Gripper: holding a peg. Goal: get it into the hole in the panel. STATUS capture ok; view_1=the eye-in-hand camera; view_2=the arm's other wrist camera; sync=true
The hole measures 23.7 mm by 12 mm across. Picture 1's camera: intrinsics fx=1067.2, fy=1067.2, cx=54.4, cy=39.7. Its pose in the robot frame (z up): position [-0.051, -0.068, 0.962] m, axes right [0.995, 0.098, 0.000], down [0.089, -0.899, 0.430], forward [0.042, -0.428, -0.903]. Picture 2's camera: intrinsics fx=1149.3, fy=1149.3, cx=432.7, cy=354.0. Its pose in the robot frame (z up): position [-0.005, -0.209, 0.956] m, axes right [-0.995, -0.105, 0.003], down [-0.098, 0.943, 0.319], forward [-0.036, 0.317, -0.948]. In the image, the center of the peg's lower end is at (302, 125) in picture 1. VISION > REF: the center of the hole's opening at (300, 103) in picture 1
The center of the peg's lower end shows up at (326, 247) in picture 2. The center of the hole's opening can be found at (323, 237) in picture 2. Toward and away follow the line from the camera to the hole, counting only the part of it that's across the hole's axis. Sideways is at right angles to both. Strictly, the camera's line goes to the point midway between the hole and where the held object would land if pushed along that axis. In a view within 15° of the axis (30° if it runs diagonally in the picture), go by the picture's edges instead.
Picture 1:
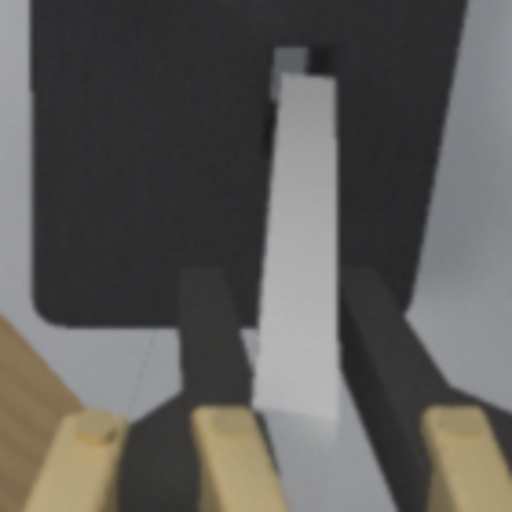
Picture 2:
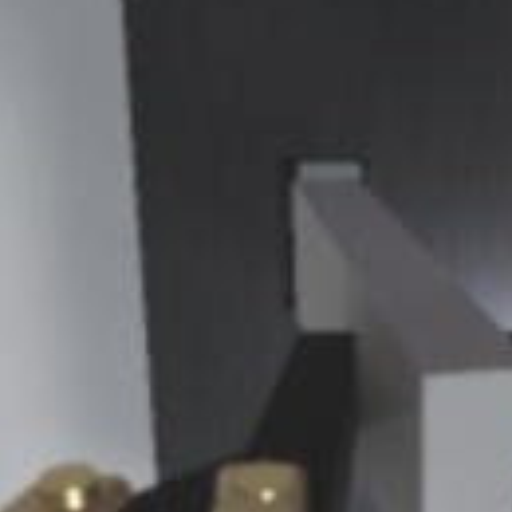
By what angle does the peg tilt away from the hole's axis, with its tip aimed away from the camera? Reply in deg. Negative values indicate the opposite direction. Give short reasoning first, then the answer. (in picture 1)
Tip at (302, 125)
50 mm back along its center line: (295, 284)
If it were straight, that would be at (372, 291)
The difference has a component of 27.0 px toward the camera
At about 5.26 px/mm, that's 27.0 / 5.26 = 5.1 mm
Its tail end leans asin(5.1 / 50) = 6° that way, so its tip points away from the camera
So: 6
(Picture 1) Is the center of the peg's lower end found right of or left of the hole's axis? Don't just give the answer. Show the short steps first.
Tip at (302, 125), hole at (300, 103)
Gap along the axis ≈ 8.2 mm
Pushed straight in, it lands at (294, 105)
Its miss has a component of 6.4 px left
Scale that way ≈ 5.09 px/mm
Offset = 6.4 / 5.09 = 1.3 mm
So: left
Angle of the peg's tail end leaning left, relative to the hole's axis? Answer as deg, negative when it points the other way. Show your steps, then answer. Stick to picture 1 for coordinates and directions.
Tip at (302, 125)
50 mm back along its center line: (295, 284)
If it were straight, that would be at (372, 291)
The difference has a component of 67.9 px left
At about 6.69 px/mm, that's 67.9 / 6.69 = 10.1 mm
Its tail end leans asin(10.1 / 50) = 12° that way, so its tip points right
So: 12
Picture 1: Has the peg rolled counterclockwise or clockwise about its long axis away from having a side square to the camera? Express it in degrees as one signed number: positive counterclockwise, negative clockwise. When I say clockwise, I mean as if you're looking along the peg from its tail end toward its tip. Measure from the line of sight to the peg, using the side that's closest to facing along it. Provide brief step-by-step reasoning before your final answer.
Across its tip, its midline runs from (277, 122) to (328, 128)
Square to the camera, that would run from (277, 124) to (328, 127)
So it's rolled about 3° clockwise
So: -3
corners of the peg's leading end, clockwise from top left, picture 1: (282, 73), (335, 78), (322, 175), (272, 169)
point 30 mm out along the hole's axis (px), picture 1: (336, 186)
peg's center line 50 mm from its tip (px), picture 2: (389, 349)
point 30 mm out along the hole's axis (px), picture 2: (303, 286)
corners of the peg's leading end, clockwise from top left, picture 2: (292, 179), (356, 177), (358, 312), (297, 315)
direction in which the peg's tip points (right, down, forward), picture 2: [-0.23, -0.32, 0.92]
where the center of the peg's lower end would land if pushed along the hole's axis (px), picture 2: (330, 235)
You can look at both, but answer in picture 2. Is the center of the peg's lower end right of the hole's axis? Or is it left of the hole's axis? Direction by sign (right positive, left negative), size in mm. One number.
1.3
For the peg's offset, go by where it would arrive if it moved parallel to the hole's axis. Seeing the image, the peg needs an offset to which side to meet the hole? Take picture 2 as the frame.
The left
